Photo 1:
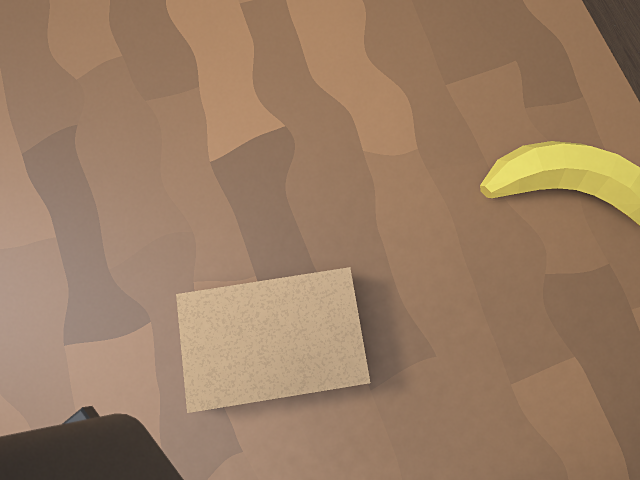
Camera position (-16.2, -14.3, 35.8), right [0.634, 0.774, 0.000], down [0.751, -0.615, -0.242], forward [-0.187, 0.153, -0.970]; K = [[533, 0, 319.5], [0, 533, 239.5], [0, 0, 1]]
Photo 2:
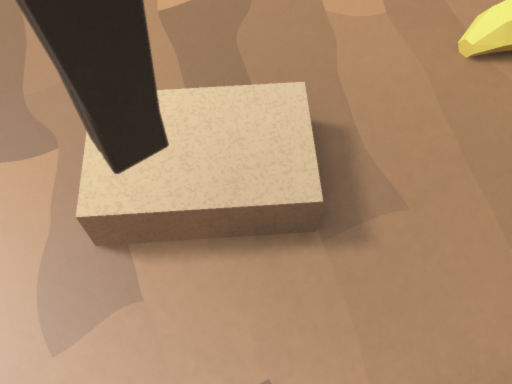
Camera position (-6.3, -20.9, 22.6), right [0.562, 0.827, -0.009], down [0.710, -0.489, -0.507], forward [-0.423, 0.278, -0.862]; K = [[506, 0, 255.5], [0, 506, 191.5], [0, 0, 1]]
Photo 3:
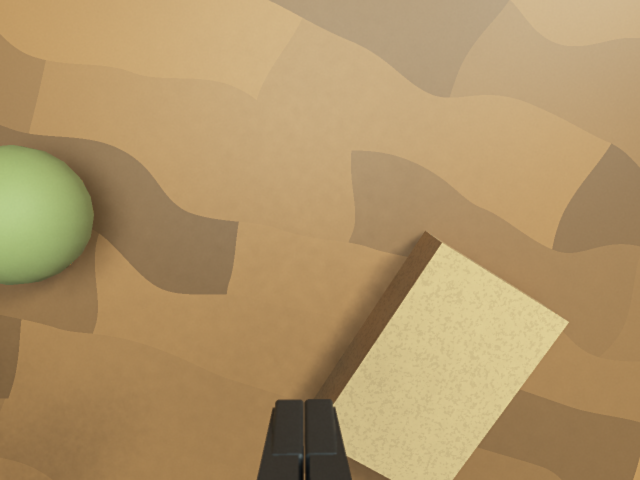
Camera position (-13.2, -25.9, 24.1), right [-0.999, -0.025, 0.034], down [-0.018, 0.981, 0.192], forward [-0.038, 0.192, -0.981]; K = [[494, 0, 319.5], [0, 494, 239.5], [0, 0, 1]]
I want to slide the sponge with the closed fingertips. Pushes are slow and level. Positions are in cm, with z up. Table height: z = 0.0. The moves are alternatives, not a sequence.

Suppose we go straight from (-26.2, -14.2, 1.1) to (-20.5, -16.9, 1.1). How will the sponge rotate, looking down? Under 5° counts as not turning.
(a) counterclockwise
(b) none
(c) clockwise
a

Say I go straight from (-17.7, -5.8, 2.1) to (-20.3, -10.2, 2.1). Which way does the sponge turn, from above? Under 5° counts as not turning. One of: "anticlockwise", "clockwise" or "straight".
anticlockwise
